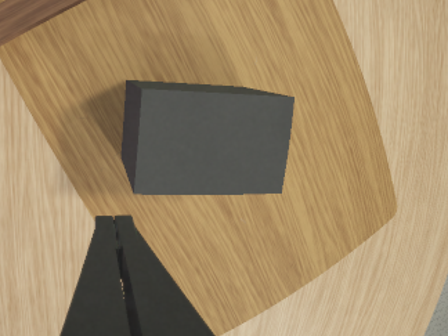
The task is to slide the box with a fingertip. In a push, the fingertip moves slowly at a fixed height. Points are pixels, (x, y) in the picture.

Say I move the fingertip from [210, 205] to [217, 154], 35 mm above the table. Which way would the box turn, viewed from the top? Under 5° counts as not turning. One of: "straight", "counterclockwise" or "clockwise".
counterclockwise
